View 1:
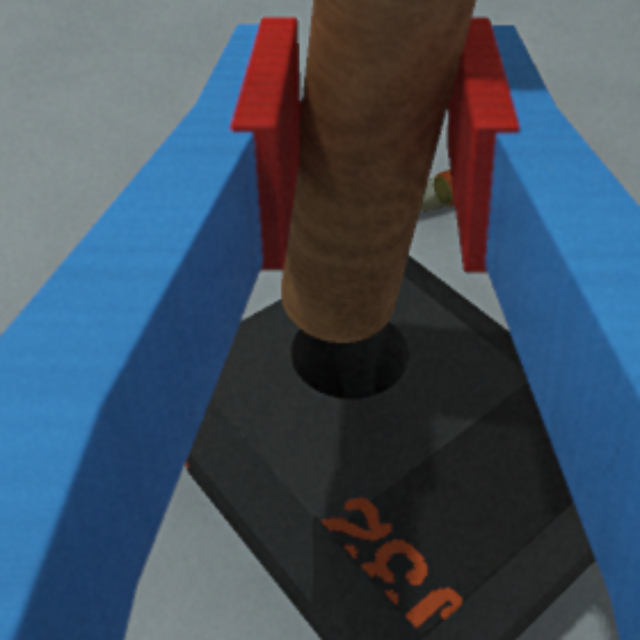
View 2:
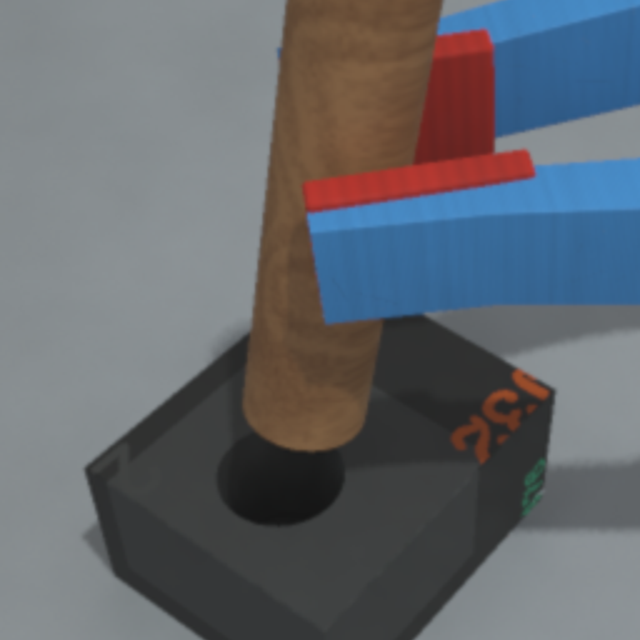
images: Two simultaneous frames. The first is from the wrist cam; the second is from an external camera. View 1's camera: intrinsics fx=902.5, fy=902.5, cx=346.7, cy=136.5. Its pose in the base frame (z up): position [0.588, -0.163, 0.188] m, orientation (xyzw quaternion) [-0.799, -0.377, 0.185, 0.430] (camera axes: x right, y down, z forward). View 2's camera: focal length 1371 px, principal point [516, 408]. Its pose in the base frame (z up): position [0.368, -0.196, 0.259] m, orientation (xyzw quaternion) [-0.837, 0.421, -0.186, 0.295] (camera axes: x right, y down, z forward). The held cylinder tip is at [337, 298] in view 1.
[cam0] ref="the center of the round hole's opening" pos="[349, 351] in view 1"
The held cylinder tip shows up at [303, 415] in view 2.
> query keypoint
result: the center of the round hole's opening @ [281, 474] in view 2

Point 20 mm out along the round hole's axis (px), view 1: [352, 284]
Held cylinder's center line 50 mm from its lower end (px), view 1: [371, 116]
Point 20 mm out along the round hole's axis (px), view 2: [274, 410]
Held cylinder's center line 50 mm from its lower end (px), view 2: [336, 195]
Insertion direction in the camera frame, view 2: [-0.06, 0.65, 0.76]
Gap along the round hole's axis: 20.8 mm
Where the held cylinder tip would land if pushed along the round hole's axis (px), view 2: [309, 482]
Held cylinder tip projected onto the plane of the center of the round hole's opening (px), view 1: [335, 369]
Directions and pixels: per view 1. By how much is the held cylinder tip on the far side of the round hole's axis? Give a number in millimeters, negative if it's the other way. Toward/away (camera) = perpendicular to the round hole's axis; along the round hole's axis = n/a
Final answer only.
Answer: -5.2
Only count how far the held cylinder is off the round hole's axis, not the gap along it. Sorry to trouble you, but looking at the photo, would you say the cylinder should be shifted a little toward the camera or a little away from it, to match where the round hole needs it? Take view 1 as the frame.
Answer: away
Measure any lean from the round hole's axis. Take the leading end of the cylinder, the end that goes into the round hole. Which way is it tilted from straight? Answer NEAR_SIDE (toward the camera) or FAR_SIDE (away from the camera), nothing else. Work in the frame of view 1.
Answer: FAR_SIDE
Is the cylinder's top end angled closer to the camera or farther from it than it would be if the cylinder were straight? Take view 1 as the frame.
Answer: It's angled closer to the camera.
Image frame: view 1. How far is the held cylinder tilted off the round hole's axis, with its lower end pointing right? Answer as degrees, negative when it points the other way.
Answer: -5
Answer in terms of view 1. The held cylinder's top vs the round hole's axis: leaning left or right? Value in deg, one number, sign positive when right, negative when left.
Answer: 5
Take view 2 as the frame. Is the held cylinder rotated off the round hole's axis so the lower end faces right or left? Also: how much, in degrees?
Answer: Left, 10°
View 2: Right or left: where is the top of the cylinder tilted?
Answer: right
